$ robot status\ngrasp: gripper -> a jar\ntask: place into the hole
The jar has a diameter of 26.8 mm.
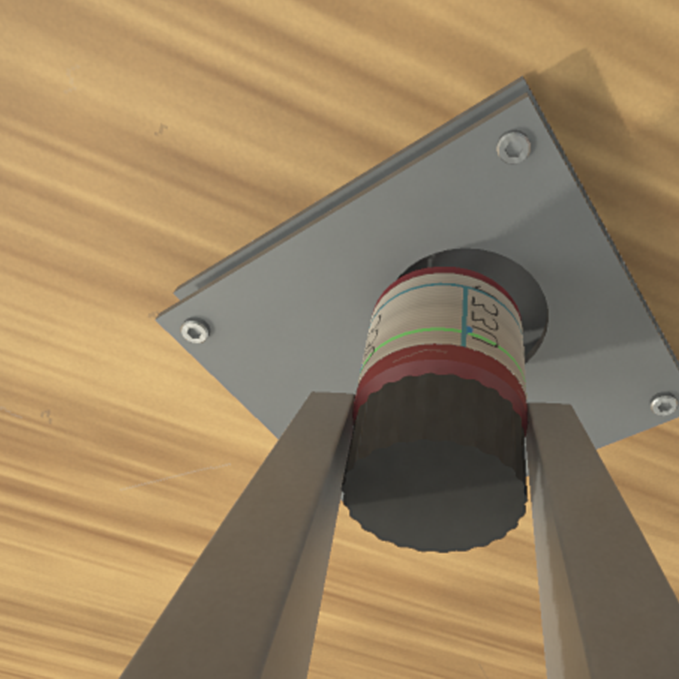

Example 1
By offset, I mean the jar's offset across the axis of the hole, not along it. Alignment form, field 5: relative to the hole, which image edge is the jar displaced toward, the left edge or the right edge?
Left edge
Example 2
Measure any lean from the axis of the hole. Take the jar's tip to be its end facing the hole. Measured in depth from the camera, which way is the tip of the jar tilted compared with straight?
Toward the camera
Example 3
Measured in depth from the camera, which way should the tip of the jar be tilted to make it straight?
Away from the camera
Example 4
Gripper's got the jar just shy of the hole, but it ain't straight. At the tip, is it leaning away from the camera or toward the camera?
Toward
